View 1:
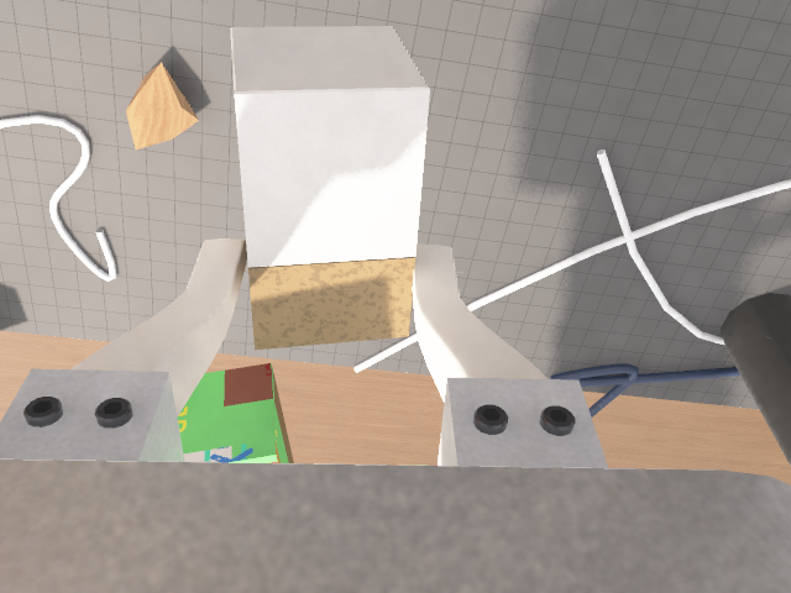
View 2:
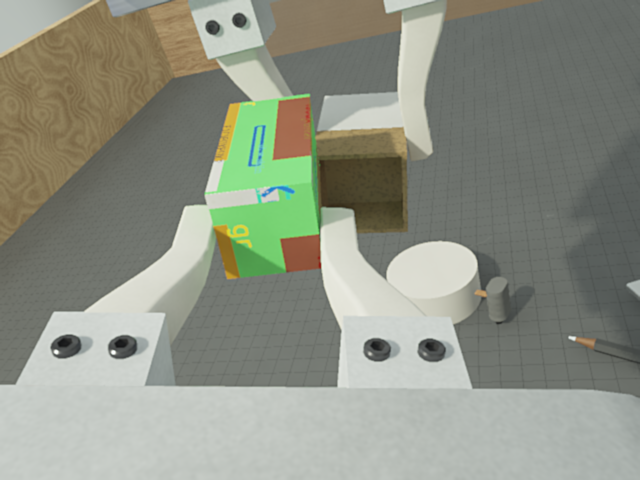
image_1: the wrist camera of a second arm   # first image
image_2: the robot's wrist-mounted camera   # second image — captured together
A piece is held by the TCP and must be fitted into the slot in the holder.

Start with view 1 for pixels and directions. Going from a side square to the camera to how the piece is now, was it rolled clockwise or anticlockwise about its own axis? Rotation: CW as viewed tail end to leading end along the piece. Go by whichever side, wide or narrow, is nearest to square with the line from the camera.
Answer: Anticlockwise
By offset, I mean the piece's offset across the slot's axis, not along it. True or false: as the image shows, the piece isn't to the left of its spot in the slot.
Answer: False
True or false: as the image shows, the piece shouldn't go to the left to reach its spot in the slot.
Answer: True
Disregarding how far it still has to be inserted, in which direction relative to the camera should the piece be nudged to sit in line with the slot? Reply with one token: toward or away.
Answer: away
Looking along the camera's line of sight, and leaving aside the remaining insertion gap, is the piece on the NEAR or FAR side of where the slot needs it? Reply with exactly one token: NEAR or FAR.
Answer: NEAR
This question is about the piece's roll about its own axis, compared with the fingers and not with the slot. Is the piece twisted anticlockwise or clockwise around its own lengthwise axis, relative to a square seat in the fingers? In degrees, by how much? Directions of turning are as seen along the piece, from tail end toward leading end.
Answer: Anticlockwise, 9°
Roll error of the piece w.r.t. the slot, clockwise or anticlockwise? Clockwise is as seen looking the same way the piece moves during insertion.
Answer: Anticlockwise
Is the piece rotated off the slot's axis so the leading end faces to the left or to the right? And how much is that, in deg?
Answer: Left, 7°
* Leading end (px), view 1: (209, 415)
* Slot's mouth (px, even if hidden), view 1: (324, 296)
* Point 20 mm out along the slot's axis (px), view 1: (324, 368)
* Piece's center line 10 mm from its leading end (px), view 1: (221, 452)
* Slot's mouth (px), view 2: (361, 195)
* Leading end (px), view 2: (276, 136)
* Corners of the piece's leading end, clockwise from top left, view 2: (230, 104), (309, 94), (319, 165), (245, 174)
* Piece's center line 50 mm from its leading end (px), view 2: (267, 229)
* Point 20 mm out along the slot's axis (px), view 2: (358, 230)
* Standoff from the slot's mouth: 0.6 cm
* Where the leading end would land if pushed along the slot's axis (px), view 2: (279, 127)
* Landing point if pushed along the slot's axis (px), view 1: (206, 392)
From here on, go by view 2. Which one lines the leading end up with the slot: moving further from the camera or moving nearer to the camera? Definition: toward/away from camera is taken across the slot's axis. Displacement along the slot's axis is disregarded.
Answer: Further
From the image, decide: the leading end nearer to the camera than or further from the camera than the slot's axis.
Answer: Nearer
